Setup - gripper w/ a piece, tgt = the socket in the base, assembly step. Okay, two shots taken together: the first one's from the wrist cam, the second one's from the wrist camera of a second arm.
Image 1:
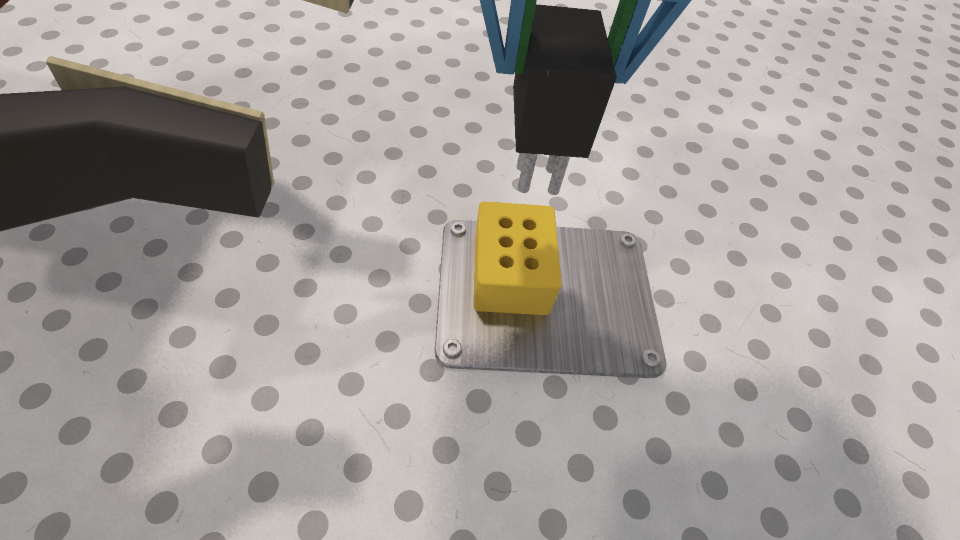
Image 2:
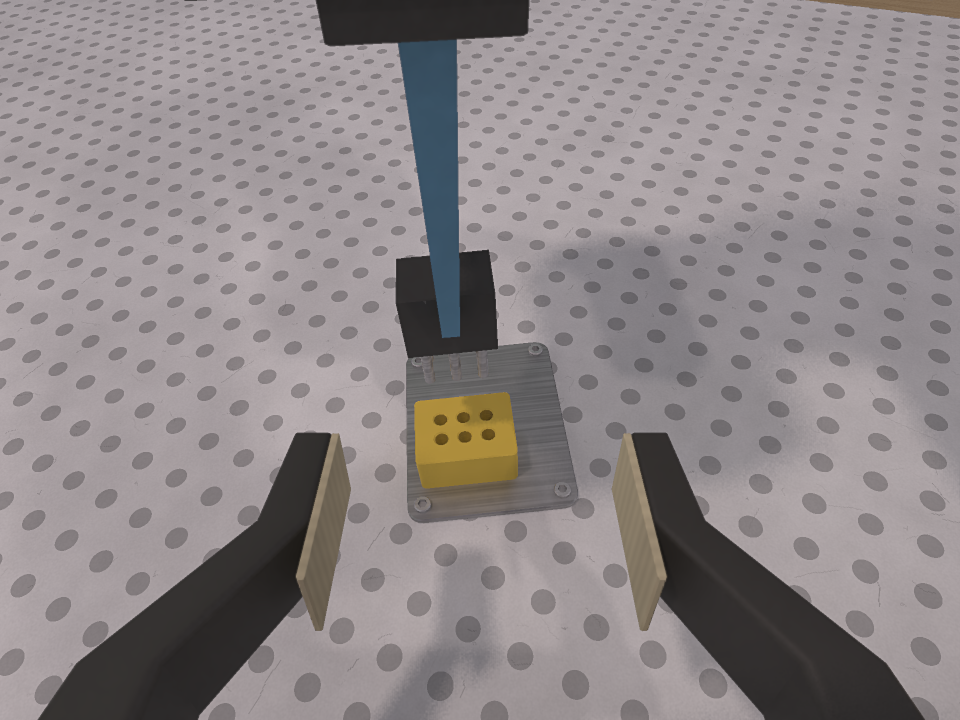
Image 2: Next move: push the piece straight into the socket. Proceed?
Yes. It's lined up and straight, so slide it straight in.
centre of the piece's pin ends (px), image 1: (536, 168)
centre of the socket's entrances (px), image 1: (518, 241)
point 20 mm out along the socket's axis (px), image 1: (529, 200)
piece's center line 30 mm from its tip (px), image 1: (561, 69)
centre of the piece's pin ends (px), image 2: (456, 366)
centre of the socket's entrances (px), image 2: (464, 426)
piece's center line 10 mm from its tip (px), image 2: (453, 345)
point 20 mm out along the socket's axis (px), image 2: (459, 391)
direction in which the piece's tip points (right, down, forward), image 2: [0.05, 0.65, 0.76]
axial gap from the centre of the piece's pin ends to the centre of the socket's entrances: 32.5 mm
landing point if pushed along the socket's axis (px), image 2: (463, 426)
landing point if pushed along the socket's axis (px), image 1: (518, 241)
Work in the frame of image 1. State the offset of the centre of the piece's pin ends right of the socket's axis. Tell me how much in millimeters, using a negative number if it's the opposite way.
0.0
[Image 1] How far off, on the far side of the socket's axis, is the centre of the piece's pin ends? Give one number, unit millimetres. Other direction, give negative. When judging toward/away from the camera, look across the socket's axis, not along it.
0.1
